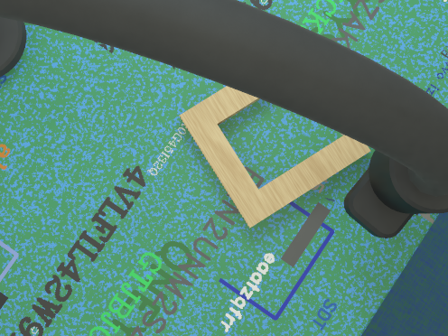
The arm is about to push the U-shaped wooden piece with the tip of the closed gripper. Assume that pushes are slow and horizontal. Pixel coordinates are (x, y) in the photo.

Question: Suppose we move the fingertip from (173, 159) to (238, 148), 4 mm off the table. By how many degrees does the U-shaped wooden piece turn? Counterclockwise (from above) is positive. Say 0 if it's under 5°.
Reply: 0
